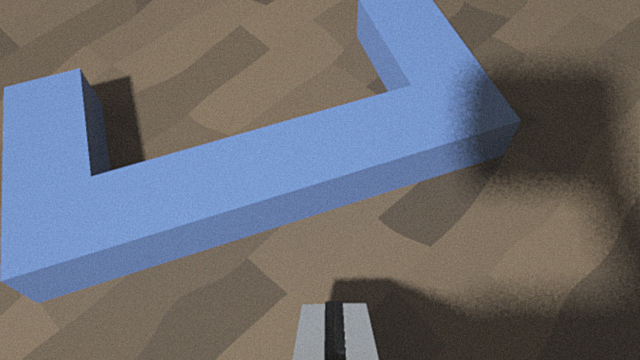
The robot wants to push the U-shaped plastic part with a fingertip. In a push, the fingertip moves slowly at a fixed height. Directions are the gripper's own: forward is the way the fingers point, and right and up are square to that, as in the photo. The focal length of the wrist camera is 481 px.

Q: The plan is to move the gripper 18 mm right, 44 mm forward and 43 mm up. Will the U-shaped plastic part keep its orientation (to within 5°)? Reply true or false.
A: false

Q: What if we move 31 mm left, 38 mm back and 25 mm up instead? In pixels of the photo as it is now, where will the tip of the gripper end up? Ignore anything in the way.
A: [131, 322]

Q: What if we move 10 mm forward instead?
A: [334, 310]
